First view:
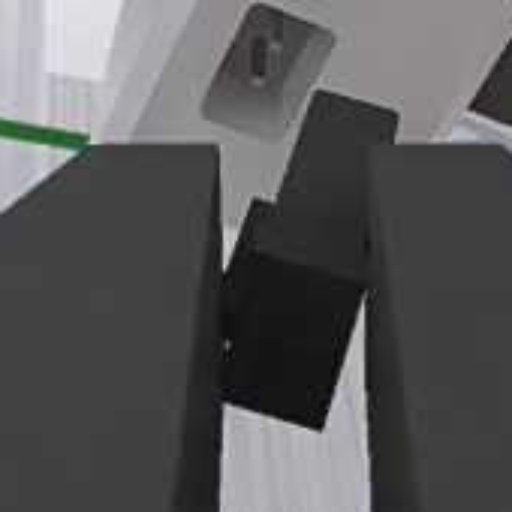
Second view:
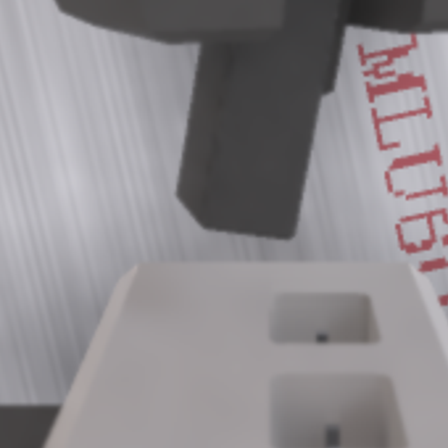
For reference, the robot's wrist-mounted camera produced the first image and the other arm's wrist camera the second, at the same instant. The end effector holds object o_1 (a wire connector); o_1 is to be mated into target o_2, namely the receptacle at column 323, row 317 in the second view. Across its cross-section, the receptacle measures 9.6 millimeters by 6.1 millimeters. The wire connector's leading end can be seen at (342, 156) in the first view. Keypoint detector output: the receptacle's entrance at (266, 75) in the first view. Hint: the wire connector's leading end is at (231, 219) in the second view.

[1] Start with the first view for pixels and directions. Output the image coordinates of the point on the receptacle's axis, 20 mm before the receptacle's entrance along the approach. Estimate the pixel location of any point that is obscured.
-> (259, 274)
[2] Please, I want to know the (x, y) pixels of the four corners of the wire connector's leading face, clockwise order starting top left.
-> (314, 84), (402, 109), (368, 224), (285, 200)
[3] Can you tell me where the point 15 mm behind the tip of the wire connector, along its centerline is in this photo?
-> (296, 313)
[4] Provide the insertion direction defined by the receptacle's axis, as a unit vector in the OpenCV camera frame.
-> [0.01, -0.47, 0.88]
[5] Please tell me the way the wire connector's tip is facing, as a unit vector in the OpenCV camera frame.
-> [0.20, -0.45, 0.87]
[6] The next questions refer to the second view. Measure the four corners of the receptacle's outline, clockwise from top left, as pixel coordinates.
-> (270, 293), (369, 293), (382, 344), (270, 344)
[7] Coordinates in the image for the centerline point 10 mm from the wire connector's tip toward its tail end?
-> (262, 45)
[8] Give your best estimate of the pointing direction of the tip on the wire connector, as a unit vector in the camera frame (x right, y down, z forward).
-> [-0.18, 0.96, 0.20]
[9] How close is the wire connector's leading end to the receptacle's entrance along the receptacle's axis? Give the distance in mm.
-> 6 mm
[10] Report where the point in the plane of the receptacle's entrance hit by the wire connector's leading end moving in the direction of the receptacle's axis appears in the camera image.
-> (232, 316)
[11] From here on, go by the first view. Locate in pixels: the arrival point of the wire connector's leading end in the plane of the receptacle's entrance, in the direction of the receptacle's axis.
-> (339, 105)
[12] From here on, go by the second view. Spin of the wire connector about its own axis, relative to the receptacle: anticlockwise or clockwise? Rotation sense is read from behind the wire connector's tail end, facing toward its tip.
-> Anticlockwise
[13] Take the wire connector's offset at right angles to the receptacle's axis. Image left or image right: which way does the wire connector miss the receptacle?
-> Image left
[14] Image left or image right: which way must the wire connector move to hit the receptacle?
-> Image right
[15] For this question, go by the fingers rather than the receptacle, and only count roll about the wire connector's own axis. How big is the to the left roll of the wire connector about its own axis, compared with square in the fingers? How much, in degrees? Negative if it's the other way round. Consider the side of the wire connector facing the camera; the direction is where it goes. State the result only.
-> 12
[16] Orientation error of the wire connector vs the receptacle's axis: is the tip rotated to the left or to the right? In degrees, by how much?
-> Left, 10 degrees
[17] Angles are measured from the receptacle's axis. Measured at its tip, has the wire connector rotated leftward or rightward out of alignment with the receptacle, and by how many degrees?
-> Leftward, 10°
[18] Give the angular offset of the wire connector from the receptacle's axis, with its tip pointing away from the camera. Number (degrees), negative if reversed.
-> -4
